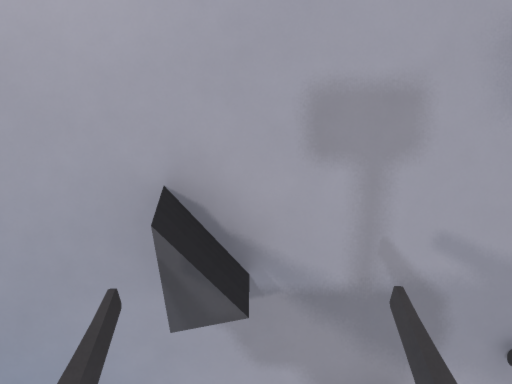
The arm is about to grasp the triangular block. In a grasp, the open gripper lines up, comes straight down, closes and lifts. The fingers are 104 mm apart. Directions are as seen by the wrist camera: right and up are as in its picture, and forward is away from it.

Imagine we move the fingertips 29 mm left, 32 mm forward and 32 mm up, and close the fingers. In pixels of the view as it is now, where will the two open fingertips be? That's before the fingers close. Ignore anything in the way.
[79, 208] and [304, 207]

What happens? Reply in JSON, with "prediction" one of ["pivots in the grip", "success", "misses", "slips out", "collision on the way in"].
{"prediction": "success"}
